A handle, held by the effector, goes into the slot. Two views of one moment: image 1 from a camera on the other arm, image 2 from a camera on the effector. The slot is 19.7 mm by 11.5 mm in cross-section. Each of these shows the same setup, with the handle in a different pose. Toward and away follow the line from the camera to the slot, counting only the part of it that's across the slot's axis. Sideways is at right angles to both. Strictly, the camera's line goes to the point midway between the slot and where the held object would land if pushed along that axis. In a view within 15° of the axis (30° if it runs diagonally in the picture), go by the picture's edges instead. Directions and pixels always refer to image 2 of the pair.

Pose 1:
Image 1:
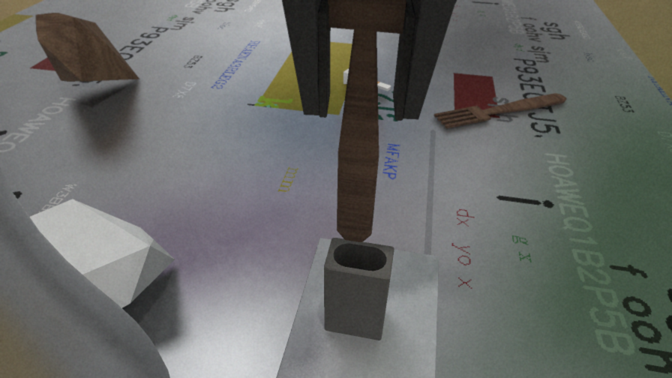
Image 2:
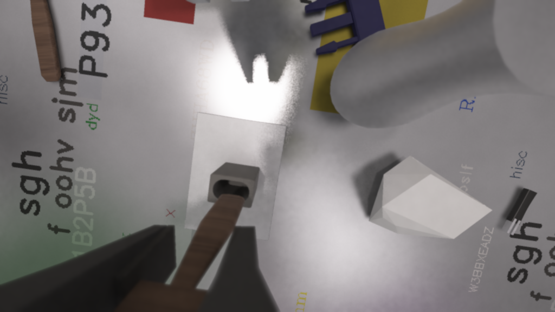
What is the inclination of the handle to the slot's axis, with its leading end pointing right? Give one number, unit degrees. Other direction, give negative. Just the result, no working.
0
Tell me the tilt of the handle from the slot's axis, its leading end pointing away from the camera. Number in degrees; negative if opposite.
0
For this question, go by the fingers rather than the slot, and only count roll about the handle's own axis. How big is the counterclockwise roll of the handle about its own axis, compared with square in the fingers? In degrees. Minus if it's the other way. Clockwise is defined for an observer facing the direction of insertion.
-8
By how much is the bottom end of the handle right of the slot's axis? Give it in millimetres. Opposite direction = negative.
2.7

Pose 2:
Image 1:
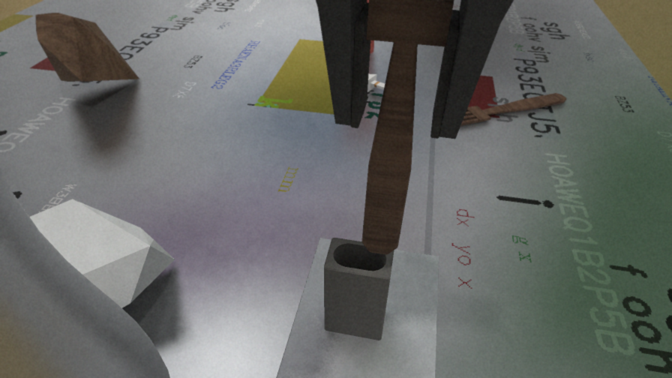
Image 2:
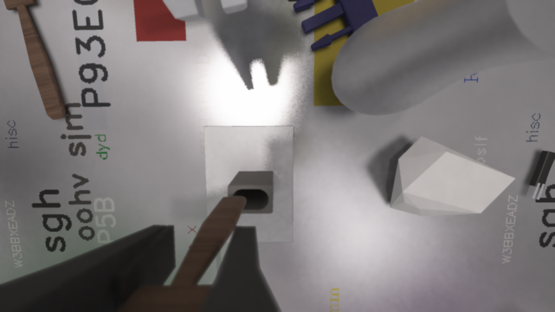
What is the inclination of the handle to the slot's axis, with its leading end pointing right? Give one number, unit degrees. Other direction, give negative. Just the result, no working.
1
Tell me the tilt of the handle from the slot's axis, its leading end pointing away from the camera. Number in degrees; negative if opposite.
1
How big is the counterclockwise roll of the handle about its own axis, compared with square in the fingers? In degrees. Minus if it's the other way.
3
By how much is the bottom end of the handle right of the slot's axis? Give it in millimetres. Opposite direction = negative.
-7.4

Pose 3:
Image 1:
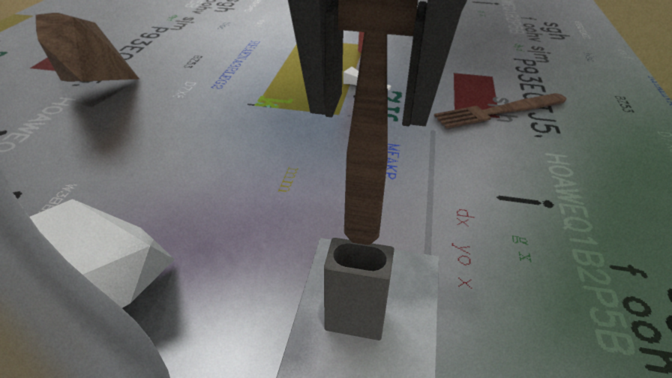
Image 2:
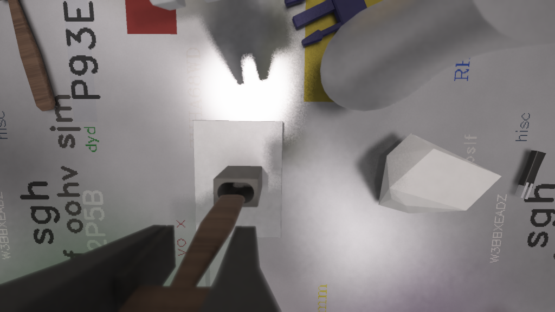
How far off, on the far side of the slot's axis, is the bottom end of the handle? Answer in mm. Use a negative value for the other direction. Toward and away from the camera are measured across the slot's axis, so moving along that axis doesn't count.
0.0
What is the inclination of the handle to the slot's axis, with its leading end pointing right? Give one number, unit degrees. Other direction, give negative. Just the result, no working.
0
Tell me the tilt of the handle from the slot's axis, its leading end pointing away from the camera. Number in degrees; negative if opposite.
0
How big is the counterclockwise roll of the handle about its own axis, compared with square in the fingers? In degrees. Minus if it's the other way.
0
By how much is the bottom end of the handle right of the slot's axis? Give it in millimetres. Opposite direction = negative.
0.0

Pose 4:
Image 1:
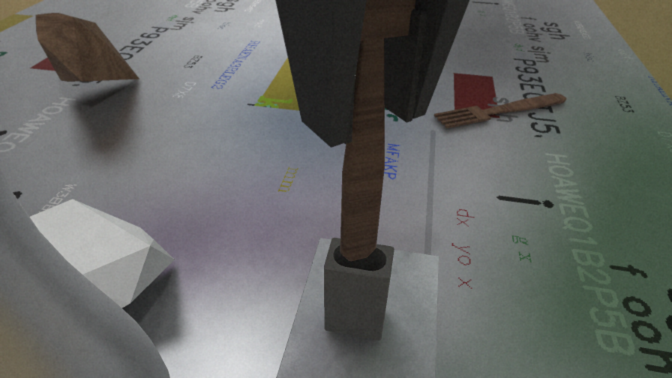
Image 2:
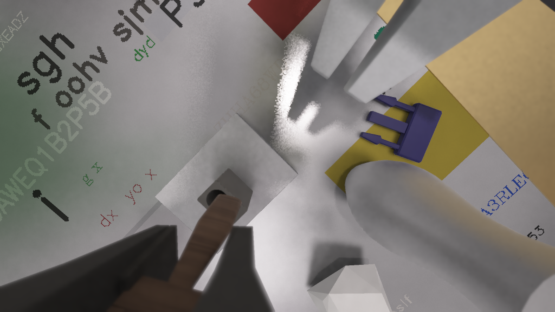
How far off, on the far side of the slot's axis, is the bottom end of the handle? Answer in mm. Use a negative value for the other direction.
-8.8
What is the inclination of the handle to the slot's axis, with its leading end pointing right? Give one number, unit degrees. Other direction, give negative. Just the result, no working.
0
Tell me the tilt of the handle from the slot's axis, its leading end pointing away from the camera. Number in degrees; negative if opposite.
0
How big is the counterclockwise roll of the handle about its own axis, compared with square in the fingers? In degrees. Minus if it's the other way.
-15
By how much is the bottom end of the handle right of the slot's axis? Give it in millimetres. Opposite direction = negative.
1.9
